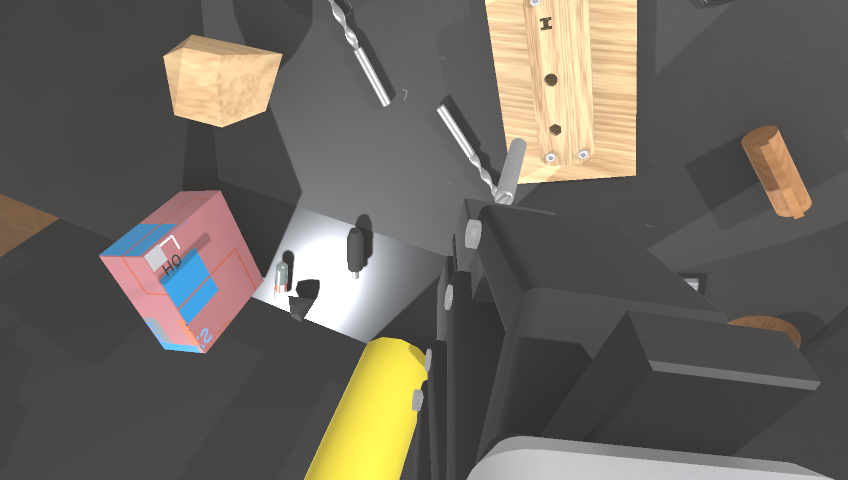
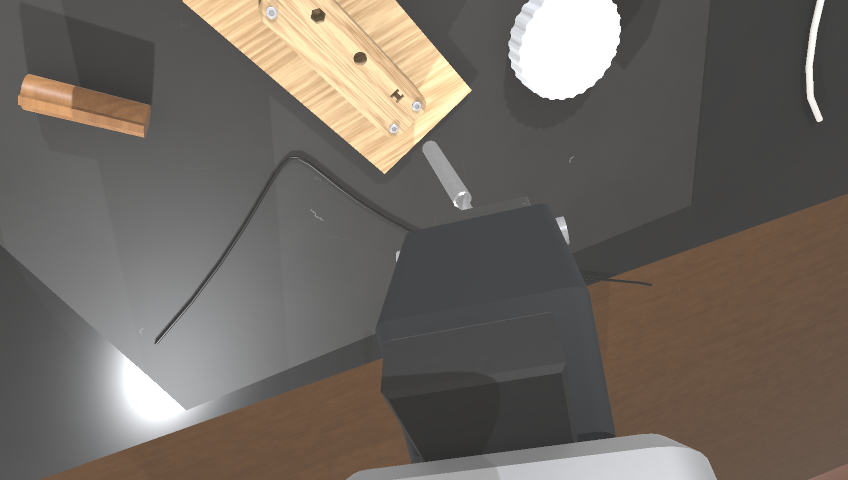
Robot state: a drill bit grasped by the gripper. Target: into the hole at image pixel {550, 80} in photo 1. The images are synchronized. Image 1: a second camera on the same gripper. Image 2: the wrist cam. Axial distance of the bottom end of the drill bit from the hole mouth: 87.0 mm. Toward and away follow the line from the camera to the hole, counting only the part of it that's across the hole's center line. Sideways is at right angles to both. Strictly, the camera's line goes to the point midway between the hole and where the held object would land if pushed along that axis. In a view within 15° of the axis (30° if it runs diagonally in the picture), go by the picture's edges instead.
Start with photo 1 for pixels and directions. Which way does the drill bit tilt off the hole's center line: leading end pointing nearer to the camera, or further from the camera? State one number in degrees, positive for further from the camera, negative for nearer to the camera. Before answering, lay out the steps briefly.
Leading end at [518, 144]
30 mm back along its center line: [505, 192]
If it were straight, that would be at [505, 192]
The difference has a component of 0.0 px further from the camera
At about 3.13 px/mm, that's 0.0 / 3.13 = 0.0 mm
Its tail end leans asin(0.0 / 30) = 0° that way
So: 0

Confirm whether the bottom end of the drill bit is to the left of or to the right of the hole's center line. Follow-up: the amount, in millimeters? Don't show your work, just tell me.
6.0 mm left

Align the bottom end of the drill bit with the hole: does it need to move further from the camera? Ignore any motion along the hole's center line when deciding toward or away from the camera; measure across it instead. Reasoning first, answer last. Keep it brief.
Photo 1: leading end at [518, 144], hole at [550, 80]
Photo 2: leading end at [429, 147], hole at [360, 58]
Let g be the gap along the axis, d the offset away from photo 1's camera, and s the offset to the right in photo 1
s ≈ -6.0 mm
In photo 1 it looks 20.6 mm out along the axis: 0.32 g + 0.95 d + 0.04 s = 20.6
In photo 2 it looks 33.5 mm out along the axis: 0.3 g - 0.95 d - 0.05 s = 33.5
Solving: g = 87.2 mm, d = -7.4 mm
So: yes

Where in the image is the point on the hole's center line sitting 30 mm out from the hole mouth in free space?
[545, 104]

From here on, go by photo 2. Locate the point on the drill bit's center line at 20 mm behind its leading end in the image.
[447, 176]

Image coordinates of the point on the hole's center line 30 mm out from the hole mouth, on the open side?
[371, 79]

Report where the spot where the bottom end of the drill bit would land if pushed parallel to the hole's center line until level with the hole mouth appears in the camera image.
[379, 67]

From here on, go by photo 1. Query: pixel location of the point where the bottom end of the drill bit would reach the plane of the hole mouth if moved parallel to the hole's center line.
[541, 61]

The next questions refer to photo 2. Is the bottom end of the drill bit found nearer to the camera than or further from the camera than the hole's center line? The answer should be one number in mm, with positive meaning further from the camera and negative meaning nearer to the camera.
8.0
